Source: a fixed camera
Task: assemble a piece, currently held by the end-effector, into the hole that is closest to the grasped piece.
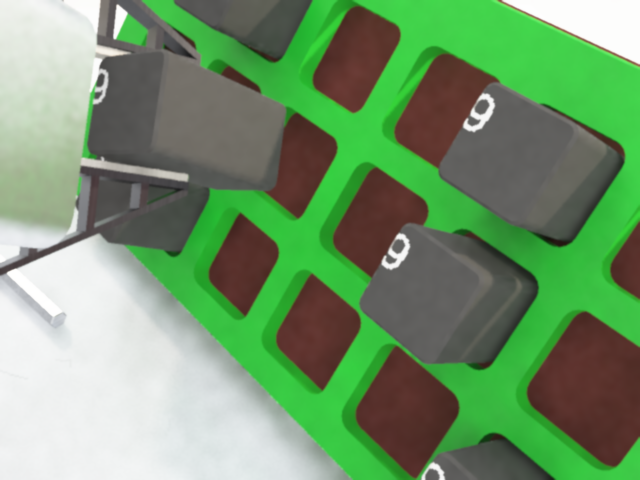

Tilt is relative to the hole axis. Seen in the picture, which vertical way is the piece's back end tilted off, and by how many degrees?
Up, 2°
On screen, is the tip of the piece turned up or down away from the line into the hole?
down
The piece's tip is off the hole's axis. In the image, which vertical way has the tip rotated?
Down
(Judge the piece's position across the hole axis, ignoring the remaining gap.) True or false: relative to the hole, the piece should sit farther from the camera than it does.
True
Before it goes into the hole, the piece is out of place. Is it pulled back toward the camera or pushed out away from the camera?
Pulled back
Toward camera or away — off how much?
2 mm toward the camera.
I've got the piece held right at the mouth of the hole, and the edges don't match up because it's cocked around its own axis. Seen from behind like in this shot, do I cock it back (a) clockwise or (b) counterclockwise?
a
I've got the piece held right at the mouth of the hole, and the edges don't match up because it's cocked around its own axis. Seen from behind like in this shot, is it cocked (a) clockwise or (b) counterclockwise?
b
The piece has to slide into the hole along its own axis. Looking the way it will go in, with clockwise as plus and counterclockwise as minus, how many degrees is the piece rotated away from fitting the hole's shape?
-29°
